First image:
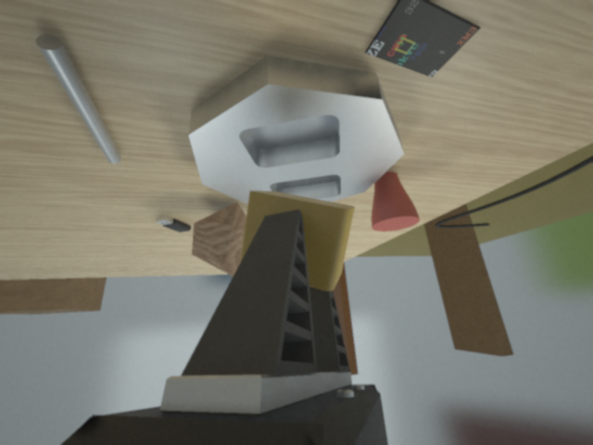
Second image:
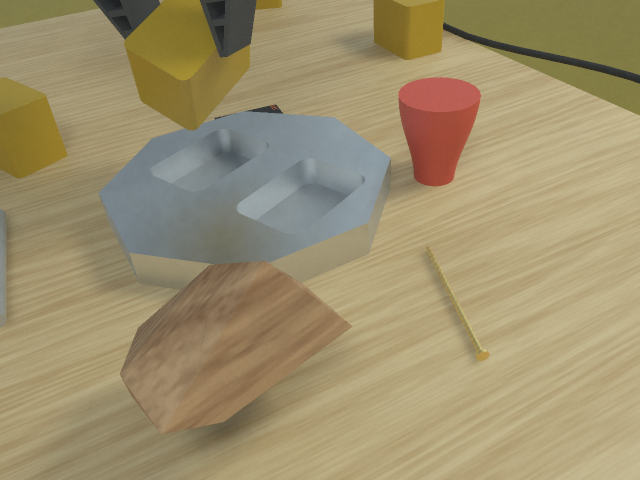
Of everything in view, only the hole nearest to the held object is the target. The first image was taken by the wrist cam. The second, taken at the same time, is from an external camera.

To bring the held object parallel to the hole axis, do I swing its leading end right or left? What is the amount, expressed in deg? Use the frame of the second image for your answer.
right, 2°
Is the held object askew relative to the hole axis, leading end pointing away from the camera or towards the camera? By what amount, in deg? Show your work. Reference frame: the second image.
If it were straight, the held object would be seen about 68° from end-on
It's seen about 37° from end-on
Its tail end leans 68 - 37 = 31° towards the camera, so its leading end points away from the camera
Final answer: away, 31°
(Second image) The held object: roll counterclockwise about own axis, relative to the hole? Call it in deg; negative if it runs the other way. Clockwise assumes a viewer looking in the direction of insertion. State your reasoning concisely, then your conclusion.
Across its leading end, its midline runs from x=168, y=64 to x=224, y=97
Matched to the hole, that would run from x=171, y=61 to x=221, y=100
So it's rolled about 7° counterclockwise
Final answer: 7
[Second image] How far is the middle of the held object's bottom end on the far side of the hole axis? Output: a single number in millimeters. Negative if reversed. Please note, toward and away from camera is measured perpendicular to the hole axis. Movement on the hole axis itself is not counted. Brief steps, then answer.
The second image: leading end at x=196, y=80, hole at x=210, y=157
The first image: leading end at x=304, y=198, hole at x=292, y=145
Let g be the gap along the axis, d the offset away from the second image's camera, and s the offset to the right in the second image
s ≈ 0.5 mm
In the second image it looks 34.9 mm out along the axis: 0.88 g + 0.48 d = 34.9
In the first image it looks 25.0 mm out along the axis: 0.8 g - 0.52 d + 0.3 s = 25.0
Solving: g = 35.7 mm, d = 7.2 mm
Final answer: 7.2
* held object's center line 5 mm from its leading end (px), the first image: x=303, y=208
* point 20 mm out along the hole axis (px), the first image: x=294, y=176
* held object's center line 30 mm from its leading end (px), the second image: x=190, y=35
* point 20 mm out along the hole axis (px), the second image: x=202, y=119
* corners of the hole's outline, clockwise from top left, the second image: x=143, y=171, x=222, y=126, x=274, y=144, x=196, y=194
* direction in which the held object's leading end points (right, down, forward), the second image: [-0.11, 0.37, 0.92]
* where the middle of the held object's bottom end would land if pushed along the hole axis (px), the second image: x=210, y=150
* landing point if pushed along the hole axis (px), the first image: x=299, y=137
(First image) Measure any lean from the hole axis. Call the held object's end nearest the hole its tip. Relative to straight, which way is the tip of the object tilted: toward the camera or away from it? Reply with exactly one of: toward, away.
toward
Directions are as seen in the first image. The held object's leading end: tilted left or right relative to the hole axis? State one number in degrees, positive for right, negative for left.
14
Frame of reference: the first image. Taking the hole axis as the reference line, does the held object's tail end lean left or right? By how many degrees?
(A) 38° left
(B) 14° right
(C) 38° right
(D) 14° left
D
